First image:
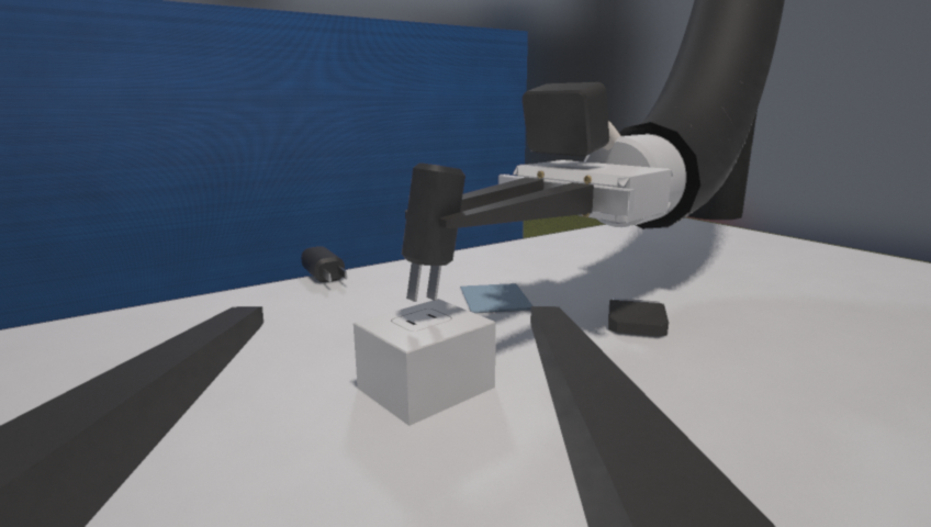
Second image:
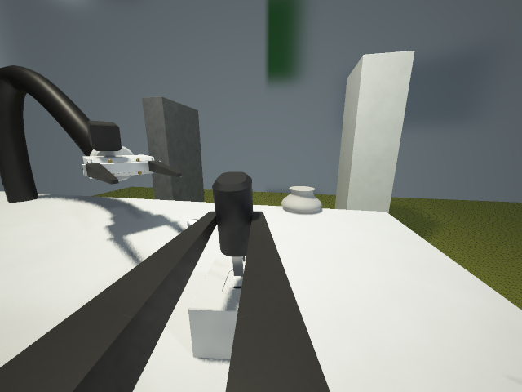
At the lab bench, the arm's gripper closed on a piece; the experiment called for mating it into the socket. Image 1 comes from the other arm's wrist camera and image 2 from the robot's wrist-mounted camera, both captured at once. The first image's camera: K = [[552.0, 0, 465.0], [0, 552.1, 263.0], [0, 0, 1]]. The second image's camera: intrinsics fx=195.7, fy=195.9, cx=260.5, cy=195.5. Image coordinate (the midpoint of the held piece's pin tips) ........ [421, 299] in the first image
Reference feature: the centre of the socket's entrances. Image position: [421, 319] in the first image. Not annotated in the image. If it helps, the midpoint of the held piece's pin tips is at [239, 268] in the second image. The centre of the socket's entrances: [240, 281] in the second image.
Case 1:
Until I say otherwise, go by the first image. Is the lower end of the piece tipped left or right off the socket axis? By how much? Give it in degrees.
9 degrees left
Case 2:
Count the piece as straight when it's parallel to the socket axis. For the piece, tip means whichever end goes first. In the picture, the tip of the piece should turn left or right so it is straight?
right
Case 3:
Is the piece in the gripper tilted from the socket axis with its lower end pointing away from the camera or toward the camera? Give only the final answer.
toward
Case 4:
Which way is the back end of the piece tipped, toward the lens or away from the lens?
Away from the lens
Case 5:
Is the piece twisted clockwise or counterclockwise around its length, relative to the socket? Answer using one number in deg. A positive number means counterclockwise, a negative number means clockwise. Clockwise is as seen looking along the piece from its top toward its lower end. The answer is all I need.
4
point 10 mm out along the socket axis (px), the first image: [421, 300]
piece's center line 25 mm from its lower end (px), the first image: [428, 249]
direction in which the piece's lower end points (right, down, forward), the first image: [-0.15, 0.98, 0.15]
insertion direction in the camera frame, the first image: [0.01, 0.96, 0.28]
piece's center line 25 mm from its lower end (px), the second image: [237, 237]
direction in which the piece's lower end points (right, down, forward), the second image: [0.02, 0.91, 0.42]
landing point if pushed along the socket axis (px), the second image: [240, 281]
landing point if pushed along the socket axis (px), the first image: [422, 319]
